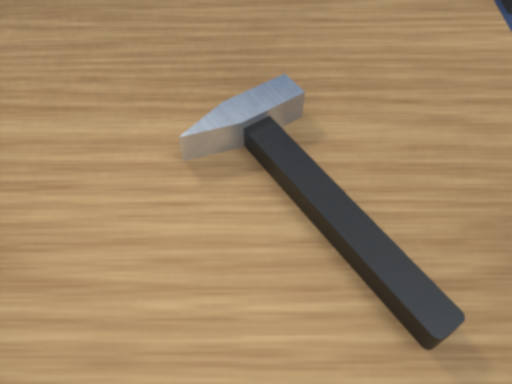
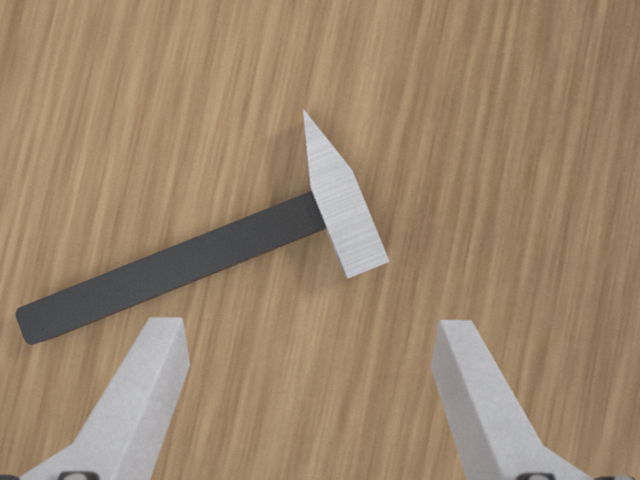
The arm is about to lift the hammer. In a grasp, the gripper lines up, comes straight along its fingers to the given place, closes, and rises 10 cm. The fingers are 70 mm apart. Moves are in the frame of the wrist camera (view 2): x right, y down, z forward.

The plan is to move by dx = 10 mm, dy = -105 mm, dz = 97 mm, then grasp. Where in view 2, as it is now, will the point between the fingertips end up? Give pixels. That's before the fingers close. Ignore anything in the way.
(335, 89)

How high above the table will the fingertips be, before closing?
41 mm

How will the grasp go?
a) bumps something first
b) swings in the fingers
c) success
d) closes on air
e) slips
d

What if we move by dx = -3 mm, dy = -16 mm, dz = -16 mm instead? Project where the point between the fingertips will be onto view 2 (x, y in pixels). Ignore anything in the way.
(296, 294)

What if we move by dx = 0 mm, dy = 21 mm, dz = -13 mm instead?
(310, 439)
